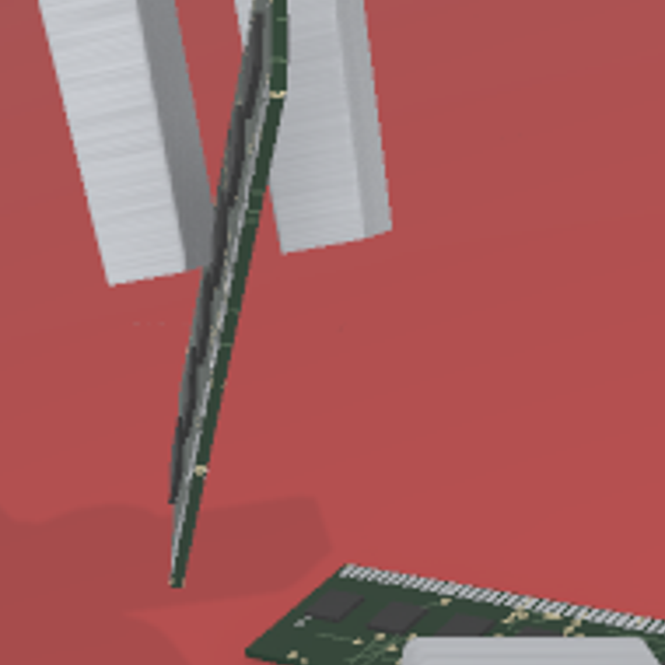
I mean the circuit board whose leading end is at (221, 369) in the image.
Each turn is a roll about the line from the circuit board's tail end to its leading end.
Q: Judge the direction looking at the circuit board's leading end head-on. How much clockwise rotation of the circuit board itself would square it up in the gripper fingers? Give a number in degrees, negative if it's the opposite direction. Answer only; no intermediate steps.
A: -24

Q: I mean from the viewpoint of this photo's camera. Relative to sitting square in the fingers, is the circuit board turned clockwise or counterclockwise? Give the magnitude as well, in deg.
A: clockwise, 24°

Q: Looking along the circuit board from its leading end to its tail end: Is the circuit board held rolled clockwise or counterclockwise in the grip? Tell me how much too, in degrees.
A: clockwise, 24°

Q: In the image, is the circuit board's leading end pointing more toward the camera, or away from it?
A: toward
